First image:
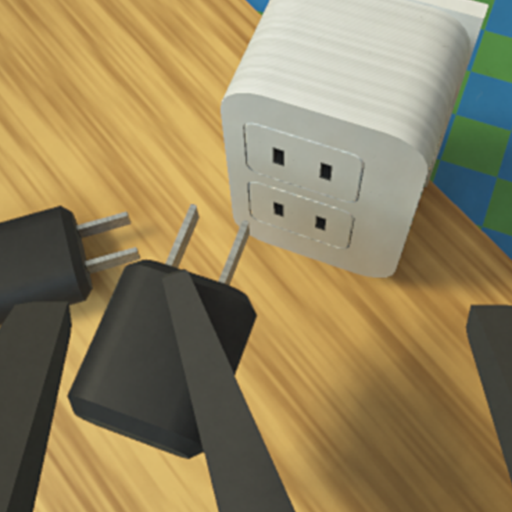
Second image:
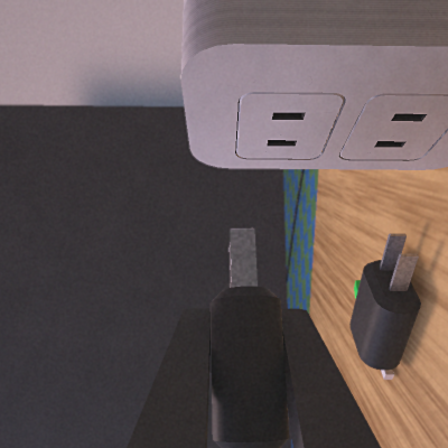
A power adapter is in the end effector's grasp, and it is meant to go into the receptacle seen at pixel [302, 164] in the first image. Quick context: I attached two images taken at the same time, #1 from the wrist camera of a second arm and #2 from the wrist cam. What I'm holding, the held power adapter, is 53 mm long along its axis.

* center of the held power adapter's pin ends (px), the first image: (221, 217)
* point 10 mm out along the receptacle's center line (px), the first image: (288, 197)
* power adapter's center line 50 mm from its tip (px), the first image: (136, 422)
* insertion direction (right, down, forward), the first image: [0.37, -0.85, 0.38]
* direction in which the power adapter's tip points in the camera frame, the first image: [0.35, -0.87, 0.36]
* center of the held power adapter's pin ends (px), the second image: (241, 237)
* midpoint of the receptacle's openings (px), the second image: (284, 130)
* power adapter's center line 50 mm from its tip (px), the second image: (248, 434)
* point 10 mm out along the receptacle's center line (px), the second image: (286, 165)
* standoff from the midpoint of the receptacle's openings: 25.8 mm
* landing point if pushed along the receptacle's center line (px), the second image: (240, 151)
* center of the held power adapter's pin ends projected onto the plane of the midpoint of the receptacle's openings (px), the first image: (260, 128)
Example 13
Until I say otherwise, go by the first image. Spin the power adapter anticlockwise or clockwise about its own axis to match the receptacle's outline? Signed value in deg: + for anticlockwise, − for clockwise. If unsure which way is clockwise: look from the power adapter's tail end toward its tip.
0
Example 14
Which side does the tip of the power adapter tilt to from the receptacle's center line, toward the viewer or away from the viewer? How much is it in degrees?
toward, 2°
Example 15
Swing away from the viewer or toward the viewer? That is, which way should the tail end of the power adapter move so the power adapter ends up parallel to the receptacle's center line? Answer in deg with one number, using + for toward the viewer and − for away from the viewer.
2
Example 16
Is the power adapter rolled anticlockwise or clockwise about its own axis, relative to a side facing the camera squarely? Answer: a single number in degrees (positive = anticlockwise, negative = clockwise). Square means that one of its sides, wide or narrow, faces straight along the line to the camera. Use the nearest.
13
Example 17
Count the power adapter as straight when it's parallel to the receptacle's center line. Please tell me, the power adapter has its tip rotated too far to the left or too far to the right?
Too far to the left.
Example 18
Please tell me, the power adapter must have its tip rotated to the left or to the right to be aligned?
To the right.
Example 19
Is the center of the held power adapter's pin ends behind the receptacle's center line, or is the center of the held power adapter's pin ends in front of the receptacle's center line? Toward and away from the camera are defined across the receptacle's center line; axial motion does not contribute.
in front
